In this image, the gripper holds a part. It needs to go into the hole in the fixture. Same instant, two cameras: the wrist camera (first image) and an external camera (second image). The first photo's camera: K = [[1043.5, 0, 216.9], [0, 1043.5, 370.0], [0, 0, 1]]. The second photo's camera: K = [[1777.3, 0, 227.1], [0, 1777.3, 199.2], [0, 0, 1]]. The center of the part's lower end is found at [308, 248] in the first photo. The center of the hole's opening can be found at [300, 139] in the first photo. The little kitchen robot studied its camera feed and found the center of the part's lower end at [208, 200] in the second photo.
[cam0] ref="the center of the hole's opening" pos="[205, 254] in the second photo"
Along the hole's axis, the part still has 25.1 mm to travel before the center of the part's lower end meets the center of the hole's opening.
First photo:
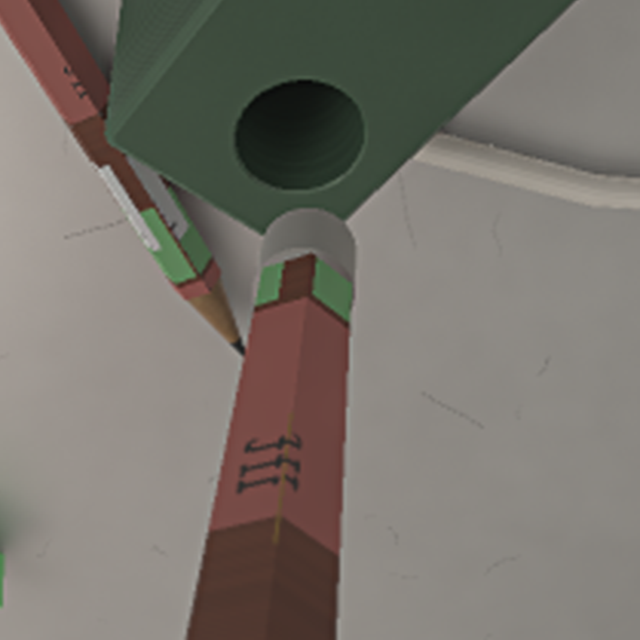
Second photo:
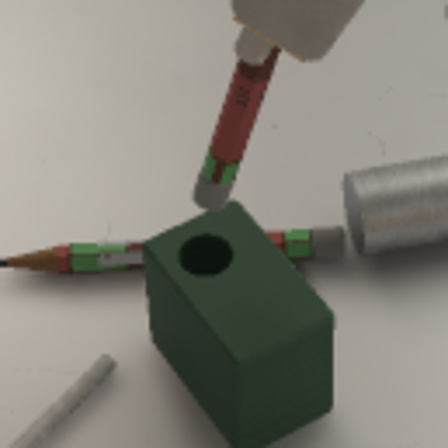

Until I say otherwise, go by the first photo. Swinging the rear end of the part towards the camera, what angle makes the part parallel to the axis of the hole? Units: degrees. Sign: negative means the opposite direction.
-15
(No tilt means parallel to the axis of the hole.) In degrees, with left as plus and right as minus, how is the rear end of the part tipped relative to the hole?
+6°
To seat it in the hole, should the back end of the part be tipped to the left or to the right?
right
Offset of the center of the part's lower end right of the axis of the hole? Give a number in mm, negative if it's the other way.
0
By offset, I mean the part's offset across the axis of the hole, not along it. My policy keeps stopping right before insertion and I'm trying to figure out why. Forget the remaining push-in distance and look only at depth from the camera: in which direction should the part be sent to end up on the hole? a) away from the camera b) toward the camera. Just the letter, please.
a
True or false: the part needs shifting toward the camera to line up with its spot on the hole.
False
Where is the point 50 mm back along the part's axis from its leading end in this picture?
[272, 535]
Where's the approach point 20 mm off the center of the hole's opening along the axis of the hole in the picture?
[310, 234]
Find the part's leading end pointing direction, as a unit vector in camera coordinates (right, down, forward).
[0.13, -0.53, 0.84]
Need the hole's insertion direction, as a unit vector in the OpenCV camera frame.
[-0.01, -0.72, 0.69]
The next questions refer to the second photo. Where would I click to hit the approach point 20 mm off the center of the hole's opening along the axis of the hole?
[202, 212]
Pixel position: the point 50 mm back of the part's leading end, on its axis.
[250, 80]
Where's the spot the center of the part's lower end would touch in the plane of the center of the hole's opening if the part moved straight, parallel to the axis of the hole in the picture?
[212, 254]
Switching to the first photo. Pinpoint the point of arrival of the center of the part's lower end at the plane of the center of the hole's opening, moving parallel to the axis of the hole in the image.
[296, 126]
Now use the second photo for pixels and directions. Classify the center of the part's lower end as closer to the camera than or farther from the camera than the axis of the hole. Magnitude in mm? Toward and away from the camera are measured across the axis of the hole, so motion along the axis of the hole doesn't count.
0 mm
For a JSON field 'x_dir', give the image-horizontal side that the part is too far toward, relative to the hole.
right
